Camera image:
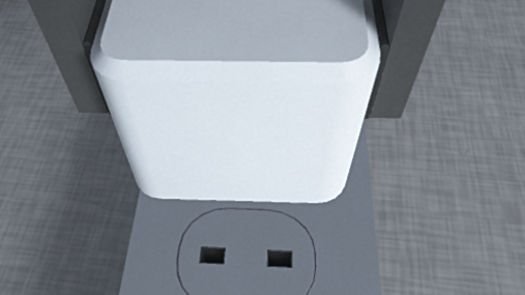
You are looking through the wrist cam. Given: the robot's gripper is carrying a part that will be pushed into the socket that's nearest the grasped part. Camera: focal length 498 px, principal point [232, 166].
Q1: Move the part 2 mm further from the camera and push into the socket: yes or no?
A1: Yes. It's already straight, so go ahead.

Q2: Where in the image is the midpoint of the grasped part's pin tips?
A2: [242, 195]

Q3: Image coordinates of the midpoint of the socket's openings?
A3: [245, 257]

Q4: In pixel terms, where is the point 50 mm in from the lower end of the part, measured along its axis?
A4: [236, 44]

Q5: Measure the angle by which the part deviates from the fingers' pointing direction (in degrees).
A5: 0°

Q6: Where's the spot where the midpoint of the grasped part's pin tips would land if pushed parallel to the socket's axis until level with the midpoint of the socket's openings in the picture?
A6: [245, 263]
